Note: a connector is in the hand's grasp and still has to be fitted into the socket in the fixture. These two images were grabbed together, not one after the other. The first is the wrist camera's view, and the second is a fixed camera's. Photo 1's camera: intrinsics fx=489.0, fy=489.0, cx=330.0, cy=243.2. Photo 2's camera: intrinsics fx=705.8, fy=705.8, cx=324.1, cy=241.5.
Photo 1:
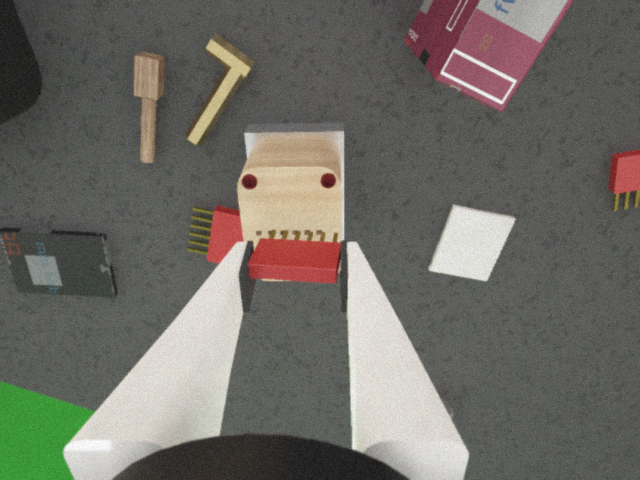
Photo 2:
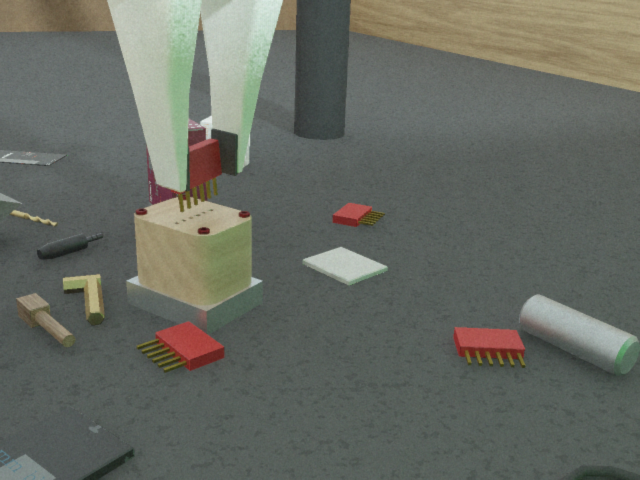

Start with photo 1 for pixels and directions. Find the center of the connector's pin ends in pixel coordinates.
[305, 232]
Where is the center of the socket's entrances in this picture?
[289, 233]
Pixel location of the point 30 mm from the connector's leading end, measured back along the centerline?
[292, 273]
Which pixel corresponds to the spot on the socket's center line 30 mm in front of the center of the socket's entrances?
[283, 273]
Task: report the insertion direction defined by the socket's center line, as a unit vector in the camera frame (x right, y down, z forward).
[0.00, -0.51, 0.86]
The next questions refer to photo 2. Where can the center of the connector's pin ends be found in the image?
[199, 203]
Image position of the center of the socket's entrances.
[194, 216]
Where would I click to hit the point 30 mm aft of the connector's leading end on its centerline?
[193, 148]
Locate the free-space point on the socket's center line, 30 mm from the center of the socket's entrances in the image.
[192, 160]
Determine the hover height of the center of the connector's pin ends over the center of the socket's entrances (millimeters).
4.8 mm
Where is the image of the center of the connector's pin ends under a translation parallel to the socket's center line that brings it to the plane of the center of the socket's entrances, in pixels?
[199, 211]
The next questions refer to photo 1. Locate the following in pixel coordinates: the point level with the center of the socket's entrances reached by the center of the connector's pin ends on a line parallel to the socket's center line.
[305, 226]
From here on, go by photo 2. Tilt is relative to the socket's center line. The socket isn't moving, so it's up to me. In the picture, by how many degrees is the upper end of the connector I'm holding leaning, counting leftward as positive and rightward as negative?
4.8°
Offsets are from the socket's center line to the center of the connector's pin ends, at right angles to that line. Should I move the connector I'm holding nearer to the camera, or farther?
I should move it nearer.
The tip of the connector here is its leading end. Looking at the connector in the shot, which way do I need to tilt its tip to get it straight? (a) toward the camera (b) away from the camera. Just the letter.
a
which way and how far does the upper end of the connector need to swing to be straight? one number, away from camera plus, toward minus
+3.9°
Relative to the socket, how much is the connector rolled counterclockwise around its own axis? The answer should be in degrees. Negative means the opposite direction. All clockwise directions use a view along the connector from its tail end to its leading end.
-0.9
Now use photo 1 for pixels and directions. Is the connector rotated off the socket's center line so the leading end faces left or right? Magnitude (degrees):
Right, 6.2 degrees
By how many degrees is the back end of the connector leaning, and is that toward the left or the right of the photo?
6.2°, toward the left.
